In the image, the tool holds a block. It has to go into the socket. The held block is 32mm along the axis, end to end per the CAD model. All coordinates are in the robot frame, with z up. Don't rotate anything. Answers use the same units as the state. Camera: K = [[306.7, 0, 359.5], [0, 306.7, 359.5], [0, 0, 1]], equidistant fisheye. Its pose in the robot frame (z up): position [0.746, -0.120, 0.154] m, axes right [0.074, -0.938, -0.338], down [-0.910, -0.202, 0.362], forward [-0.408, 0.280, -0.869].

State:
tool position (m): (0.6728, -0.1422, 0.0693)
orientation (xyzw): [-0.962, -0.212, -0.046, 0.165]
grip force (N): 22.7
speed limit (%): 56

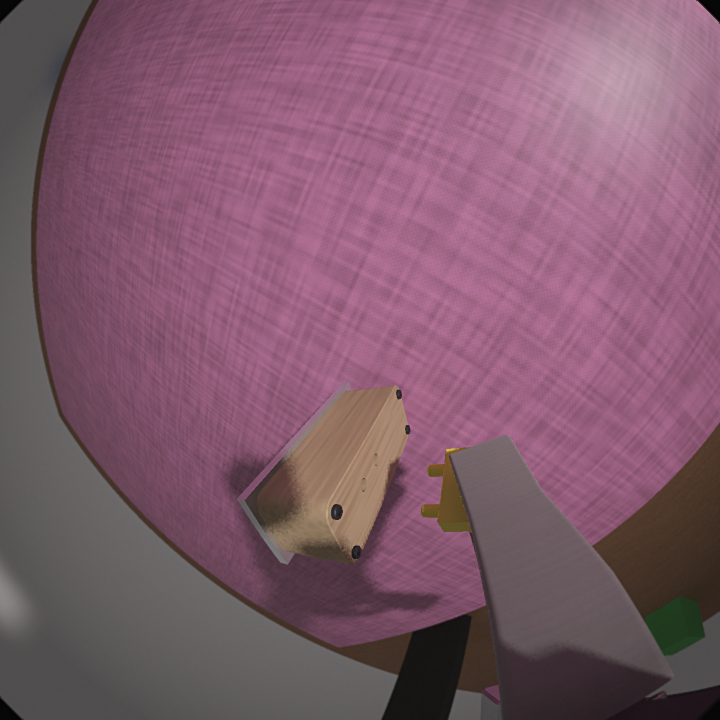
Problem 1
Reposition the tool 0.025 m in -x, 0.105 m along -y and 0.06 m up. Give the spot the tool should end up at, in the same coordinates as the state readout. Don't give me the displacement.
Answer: (0.6478, -0.2472, 0.1293)
